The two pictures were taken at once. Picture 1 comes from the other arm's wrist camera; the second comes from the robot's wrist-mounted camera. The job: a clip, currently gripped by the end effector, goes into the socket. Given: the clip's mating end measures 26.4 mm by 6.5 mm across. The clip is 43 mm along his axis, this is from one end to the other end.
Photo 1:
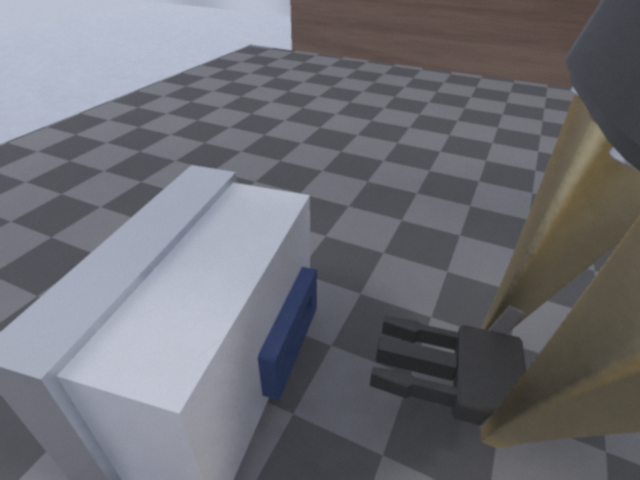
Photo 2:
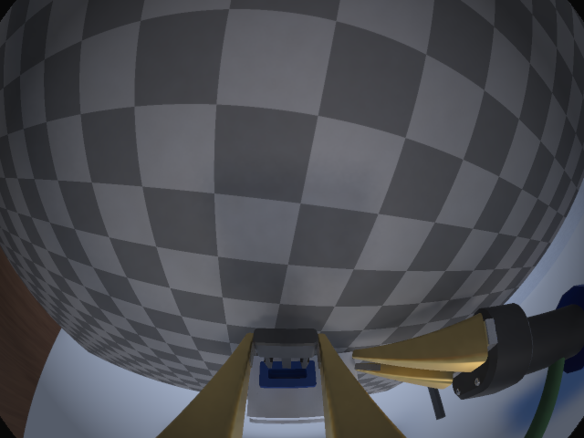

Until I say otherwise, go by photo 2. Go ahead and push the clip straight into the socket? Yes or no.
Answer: Yes. It's lined up and straight, so guide it straight in.
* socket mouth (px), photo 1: [299, 330]
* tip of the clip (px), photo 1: [377, 348]
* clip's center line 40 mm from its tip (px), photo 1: [512, 381]
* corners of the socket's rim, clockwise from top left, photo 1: [311, 293], [311, 308], [285, 372], [284, 356]
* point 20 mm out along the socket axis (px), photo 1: [358, 344]
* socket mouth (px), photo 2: [287, 373]
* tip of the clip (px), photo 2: [286, 364]
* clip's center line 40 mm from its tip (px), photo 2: [285, 338]
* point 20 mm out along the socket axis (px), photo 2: [286, 366]
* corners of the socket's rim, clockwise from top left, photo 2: [268, 368], [306, 368], [307, 378], [268, 378]
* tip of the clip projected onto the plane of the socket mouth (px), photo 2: [287, 374]
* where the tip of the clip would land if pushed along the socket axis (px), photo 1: [299, 330]
